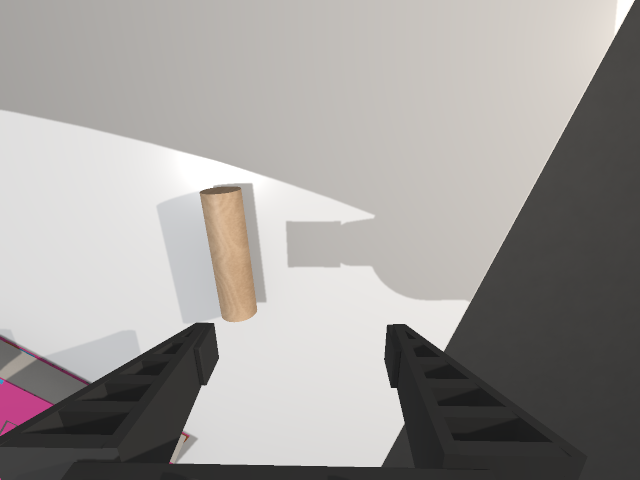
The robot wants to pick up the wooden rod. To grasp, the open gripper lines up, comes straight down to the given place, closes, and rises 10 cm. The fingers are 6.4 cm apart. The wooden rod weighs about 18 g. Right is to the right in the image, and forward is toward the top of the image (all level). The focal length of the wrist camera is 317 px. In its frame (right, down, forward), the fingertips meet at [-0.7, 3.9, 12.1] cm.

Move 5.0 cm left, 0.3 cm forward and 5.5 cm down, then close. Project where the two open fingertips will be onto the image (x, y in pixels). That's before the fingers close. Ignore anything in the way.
[159, 269] and [275, 269]

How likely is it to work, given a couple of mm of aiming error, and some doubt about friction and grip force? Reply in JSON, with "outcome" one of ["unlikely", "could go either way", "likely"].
{"outcome": "unlikely"}
